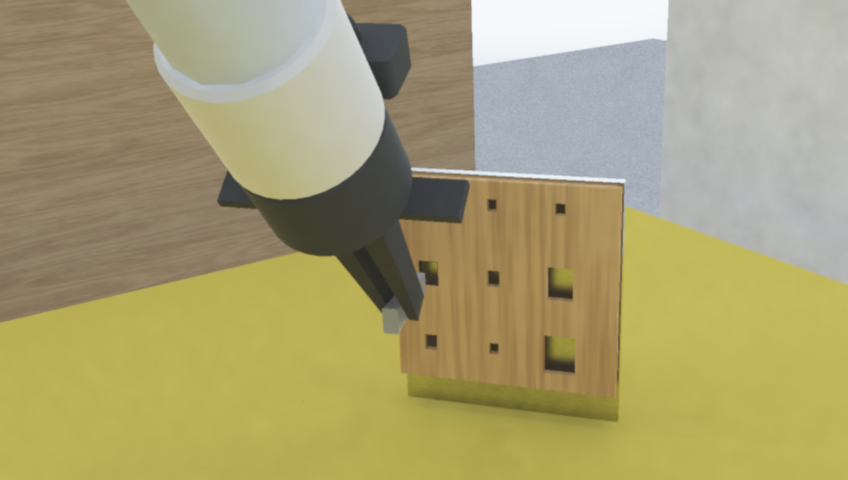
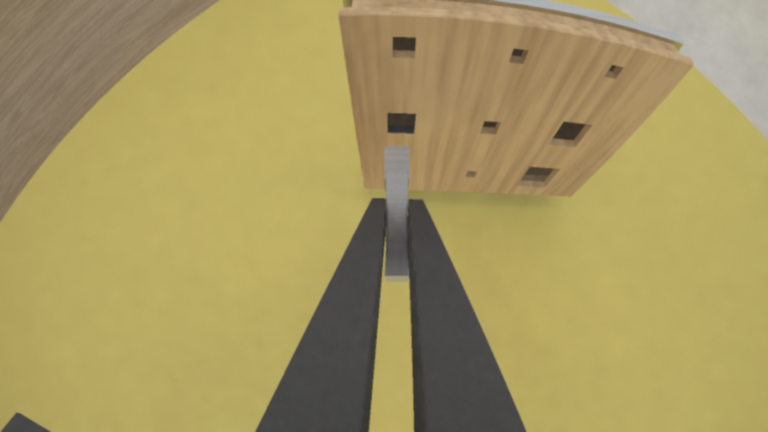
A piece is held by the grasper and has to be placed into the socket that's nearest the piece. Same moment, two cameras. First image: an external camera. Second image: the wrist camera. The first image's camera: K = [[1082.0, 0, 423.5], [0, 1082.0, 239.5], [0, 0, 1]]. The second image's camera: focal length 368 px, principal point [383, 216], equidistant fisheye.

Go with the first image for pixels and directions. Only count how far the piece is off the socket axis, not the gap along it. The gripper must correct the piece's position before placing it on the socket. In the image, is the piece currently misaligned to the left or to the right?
To the left
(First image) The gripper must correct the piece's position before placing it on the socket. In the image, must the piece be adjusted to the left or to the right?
To the right
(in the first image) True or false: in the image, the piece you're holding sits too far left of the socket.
True
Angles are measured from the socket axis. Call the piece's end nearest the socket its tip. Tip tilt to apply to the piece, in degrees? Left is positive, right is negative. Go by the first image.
-2°
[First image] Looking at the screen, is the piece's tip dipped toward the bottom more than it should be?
No
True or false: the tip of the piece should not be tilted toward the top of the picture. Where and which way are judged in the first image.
True
